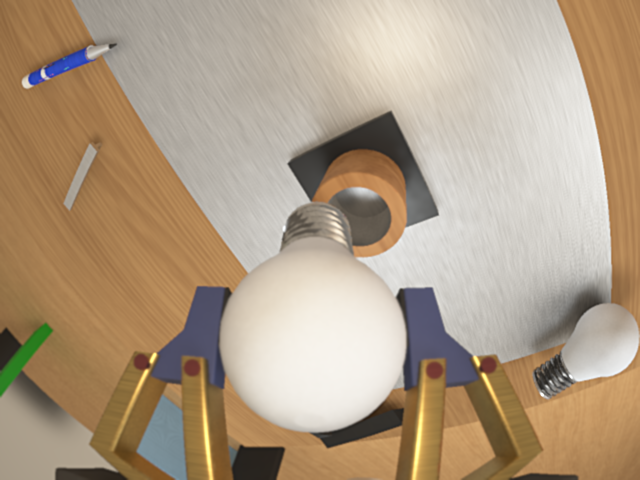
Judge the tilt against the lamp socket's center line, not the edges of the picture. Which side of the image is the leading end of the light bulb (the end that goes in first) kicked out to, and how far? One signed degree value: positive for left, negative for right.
10.2°

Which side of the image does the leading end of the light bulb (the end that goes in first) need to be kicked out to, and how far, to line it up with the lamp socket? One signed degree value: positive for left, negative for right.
-10.2°

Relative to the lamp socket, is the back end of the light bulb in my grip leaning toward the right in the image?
Yes

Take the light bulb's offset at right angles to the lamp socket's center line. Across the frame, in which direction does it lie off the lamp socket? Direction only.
left

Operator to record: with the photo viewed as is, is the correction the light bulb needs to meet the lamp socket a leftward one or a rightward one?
Rightward

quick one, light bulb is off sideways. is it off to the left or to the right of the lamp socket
to the left

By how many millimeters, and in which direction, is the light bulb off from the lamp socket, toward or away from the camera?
4 mm away from the camera

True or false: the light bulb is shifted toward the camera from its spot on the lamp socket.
False

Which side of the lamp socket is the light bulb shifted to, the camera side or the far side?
The far side, 4 mm.

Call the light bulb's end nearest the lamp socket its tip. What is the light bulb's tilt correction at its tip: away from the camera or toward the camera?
The tip needs 3.3° toward the camera.

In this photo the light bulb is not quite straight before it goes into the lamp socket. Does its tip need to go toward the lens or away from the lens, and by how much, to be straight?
Toward the lens, 3.3°

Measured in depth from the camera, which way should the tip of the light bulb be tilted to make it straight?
Toward the camera
